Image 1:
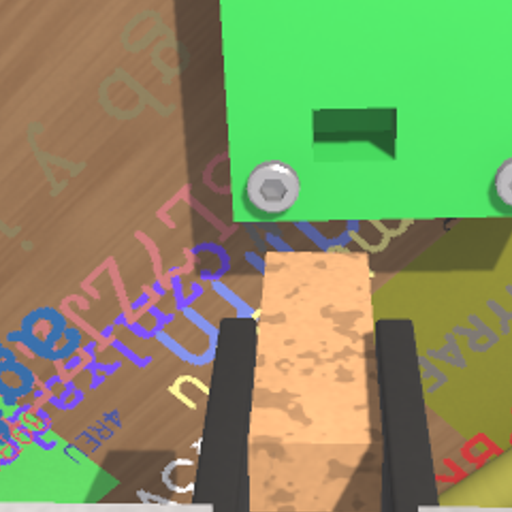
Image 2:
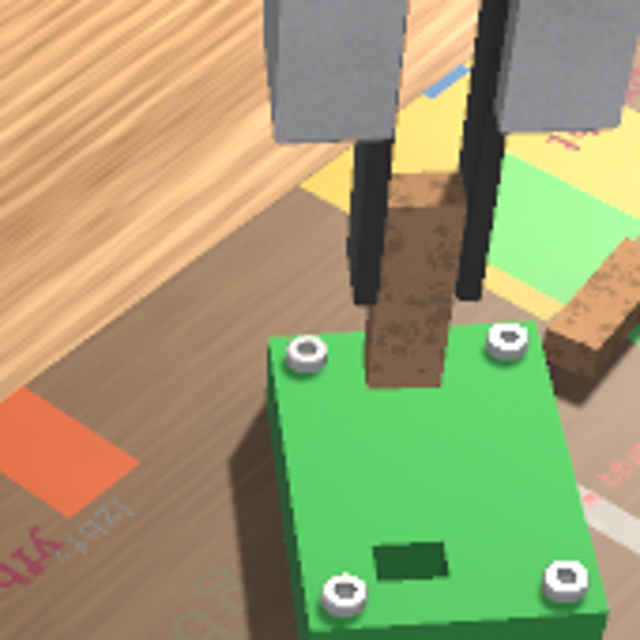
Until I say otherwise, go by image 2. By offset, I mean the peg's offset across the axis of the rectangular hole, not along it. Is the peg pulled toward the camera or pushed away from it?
pulled
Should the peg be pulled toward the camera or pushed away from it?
pushed
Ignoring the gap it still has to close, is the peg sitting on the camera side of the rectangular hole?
Yes
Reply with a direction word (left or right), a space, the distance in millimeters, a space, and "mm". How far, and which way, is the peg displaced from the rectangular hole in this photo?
left 4.6 mm
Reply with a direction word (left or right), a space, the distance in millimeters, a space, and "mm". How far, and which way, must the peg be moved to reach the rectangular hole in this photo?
right 4.6 mm
